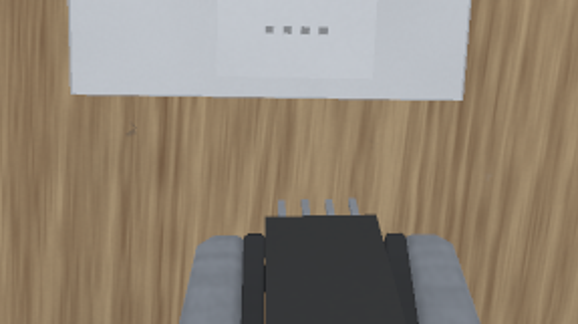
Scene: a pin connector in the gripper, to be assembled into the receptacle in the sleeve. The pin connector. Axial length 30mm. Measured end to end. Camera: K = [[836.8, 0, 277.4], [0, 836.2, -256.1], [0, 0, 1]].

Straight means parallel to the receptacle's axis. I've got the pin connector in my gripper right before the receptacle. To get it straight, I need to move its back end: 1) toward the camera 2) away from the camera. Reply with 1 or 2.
2
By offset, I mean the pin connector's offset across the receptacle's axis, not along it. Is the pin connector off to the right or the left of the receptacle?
It's off to the right.
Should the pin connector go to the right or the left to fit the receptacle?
It should go to the left.
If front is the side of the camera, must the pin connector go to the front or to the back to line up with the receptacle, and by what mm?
To the front, 3.0 mm.
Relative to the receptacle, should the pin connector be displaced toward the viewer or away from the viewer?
Toward the viewer
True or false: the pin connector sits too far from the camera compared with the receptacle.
True
